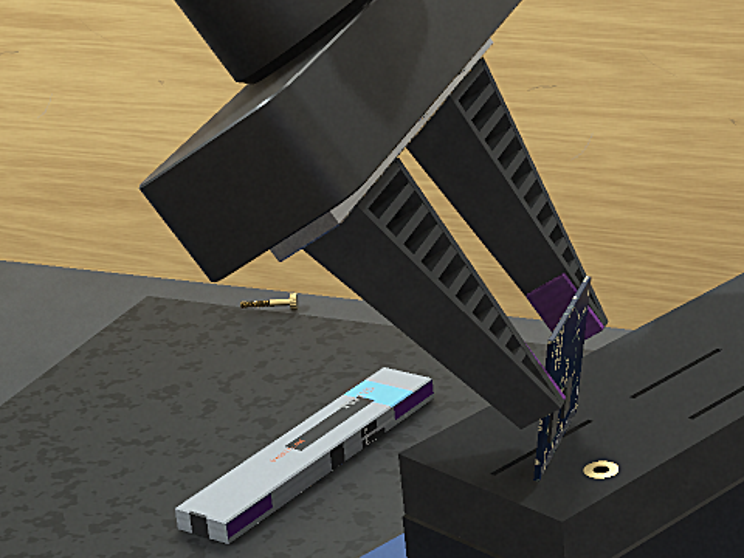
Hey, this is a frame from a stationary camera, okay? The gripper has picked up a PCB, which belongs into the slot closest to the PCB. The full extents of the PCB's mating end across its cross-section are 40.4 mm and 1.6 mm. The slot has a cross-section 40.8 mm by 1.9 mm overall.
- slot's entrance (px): (542, 446)
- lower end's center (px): (555, 445)
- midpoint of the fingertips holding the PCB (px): (566, 373)
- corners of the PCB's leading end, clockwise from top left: (570, 411), (576, 412), (539, 481), (533, 480)
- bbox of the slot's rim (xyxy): [489, 419, 593, 475]
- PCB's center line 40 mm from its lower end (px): (568, 321)
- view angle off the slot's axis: 62°
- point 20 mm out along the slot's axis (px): (537, 384)
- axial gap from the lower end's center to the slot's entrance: 2 mm
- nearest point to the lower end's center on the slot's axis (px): (541, 440)
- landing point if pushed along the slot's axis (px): (555, 452)
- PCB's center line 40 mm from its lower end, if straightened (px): (546, 317)

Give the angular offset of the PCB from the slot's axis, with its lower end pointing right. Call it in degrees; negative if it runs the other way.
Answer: -9

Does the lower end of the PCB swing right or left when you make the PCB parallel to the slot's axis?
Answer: right

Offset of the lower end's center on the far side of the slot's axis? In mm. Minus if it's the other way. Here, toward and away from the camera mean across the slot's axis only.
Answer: -4

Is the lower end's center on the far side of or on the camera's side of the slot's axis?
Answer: camera's side

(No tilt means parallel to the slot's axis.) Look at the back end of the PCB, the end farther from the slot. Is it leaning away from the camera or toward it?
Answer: Toward it

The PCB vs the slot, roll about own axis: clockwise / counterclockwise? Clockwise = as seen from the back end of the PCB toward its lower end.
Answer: counterclockwise

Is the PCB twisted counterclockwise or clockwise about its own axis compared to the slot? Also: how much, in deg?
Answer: counterclockwise, 28°
